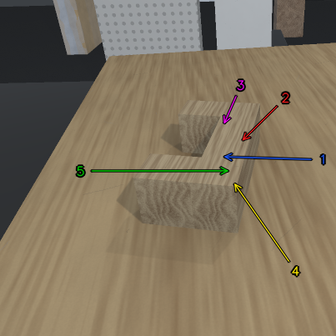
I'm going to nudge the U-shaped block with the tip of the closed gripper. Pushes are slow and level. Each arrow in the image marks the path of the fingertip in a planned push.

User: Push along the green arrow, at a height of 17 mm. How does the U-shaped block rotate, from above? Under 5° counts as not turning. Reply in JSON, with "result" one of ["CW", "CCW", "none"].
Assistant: {"result": "CCW"}

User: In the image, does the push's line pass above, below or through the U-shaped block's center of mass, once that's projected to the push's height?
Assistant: Below it

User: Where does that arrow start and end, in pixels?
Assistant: From [91, 170] to [227, 170]
